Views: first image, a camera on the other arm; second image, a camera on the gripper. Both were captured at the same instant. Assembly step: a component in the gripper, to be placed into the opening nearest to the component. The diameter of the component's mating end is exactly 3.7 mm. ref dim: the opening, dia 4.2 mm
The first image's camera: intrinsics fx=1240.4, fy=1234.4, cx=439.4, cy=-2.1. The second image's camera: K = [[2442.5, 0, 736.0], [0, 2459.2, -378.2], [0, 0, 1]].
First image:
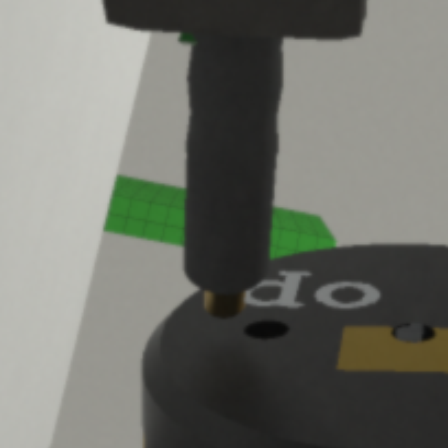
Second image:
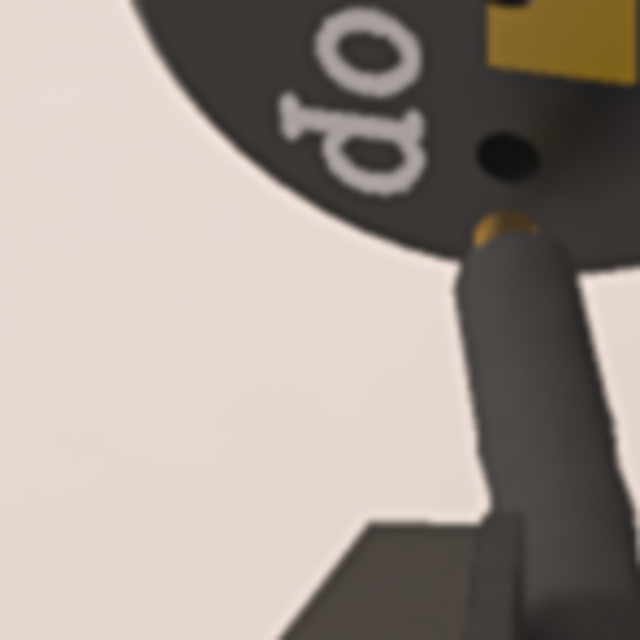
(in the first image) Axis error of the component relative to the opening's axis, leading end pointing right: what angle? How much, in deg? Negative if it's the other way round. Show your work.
Leading end at (224, 305)
20 mm back along its center line: (233, 129)
If it were straight, that would be at (223, 95)
The difference has a component of 10.3 px right
At about 11.61 px/mm, that's 10.3 / 11.61 = 0.9 mm
Its rear end leans asin(0.9 / 20) = 3° that way, so its leading end points left
Final answer: -3
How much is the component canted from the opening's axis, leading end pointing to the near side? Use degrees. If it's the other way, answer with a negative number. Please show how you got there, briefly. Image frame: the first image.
If it were straight, the component would be seen about 67° from end-on
It's seen about 46° from end-on
Its rear end leans 67 - 46 = 21° to the near side, so its leading end points to the far side
Final answer: -21
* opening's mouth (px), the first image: (266, 329)
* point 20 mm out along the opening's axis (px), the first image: (267, 122)
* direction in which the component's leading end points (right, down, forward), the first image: [-0.12, 0.87, 0.49]
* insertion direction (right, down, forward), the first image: [-0.02, 0.99, 0.16]
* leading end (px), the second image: (506, 233)
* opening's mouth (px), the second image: (507, 158)
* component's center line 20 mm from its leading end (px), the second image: (550, 460)
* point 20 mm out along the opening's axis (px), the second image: (426, 400)
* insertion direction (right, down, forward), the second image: [0.15, -0.48, 0.87]
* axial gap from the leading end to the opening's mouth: 2.5 mm
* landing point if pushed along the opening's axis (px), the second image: (515, 205)
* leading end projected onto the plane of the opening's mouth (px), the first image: (224, 330)
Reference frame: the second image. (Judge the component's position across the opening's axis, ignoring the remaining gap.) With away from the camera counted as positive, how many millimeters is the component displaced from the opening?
3.6 mm
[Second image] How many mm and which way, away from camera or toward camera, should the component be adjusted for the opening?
3.6 mm toward the camera.
